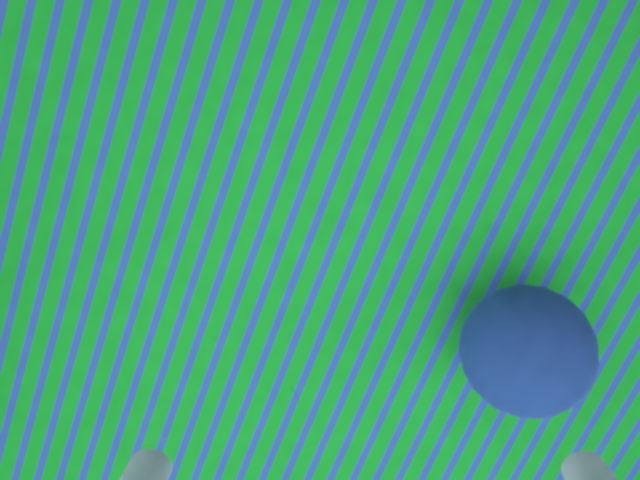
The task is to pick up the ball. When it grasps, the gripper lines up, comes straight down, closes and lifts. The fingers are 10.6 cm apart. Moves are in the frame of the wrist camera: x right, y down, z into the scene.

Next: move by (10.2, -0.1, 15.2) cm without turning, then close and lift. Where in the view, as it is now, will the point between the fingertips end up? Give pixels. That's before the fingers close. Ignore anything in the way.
(529, 351)

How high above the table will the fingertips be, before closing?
3.7 cm

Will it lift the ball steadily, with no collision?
Yes.
